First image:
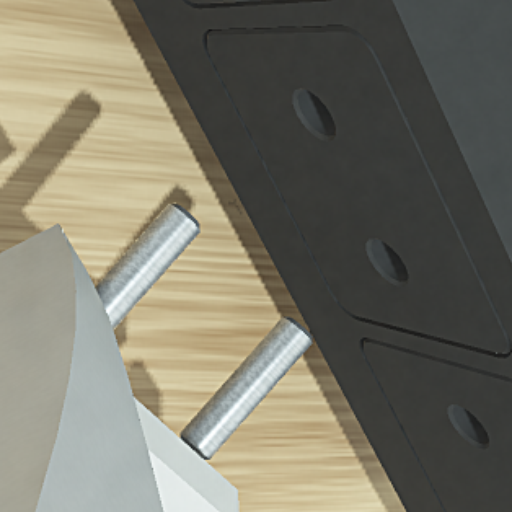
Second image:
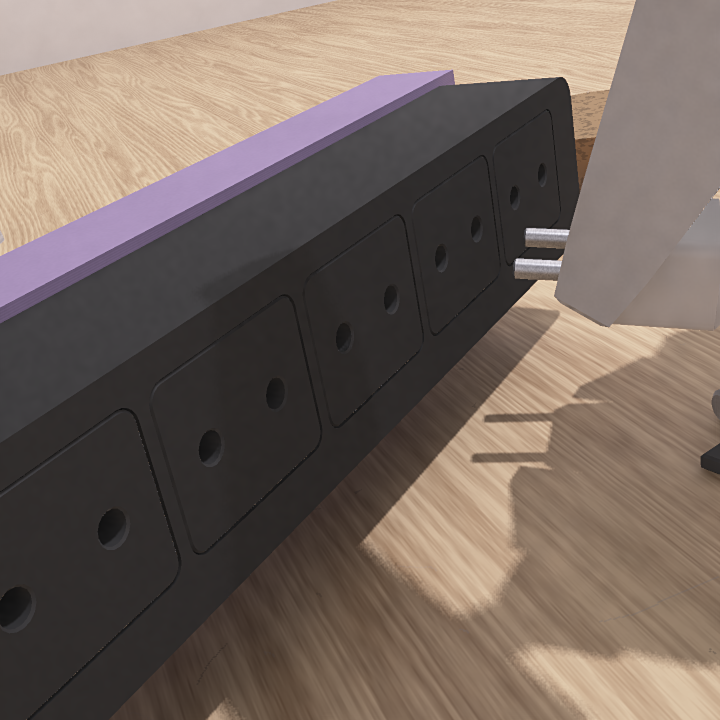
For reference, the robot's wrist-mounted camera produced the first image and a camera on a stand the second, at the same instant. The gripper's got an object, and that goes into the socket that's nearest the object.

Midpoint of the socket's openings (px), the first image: (351, 190)
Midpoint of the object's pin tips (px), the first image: (245, 272)
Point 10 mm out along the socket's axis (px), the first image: (282, 244)
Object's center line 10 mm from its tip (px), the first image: (183, 342)
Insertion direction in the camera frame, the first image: [0.76, -0.60, 0.25]
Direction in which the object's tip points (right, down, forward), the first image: [0.66, -0.75, 0.01]
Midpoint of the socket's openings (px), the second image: (459, 243)
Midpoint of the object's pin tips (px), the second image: (519, 252)
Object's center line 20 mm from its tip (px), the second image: (609, 257)
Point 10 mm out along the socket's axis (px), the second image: (499, 243)
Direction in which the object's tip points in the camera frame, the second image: [-0.97, -0.08, 0.24]
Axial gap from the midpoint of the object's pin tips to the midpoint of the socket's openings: 14 mm
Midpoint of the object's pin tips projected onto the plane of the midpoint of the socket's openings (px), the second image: (462, 250)
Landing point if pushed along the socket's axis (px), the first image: (342, 195)

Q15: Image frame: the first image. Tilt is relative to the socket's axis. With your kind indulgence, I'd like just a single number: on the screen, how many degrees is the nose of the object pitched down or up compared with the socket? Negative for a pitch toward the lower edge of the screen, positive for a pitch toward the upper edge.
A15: +10°

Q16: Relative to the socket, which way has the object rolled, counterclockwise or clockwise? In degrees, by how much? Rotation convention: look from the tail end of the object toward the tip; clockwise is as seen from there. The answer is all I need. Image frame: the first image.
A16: 0°

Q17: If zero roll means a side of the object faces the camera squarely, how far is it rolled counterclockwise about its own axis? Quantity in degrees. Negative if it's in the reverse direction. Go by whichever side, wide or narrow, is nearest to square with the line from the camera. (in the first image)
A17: -27

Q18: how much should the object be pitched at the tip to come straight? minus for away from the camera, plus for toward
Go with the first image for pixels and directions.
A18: -14°

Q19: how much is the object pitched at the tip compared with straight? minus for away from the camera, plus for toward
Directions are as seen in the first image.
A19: +14°
